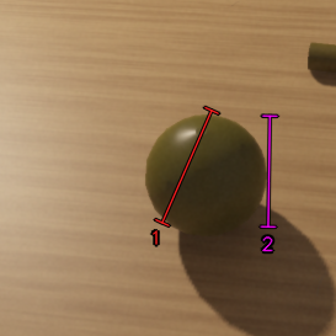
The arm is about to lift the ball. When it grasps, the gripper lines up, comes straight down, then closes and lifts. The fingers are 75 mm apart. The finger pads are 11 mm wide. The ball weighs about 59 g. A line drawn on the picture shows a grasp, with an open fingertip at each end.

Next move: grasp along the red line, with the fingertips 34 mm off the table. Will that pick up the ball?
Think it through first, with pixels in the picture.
Open fingertips: (162, 222) and (211, 110)
Way in: clear.
The fingers overlap it by 23 mm from their tips.
Width at the pads: 54 mm
Once gripped, the pads press on it about 15° from head-on.
Weight: about 59 g
Center of mass: (206, 175), 9 mm horizontally from the middle of where it's gripped
The pads can hold that.
Answer: Yes.
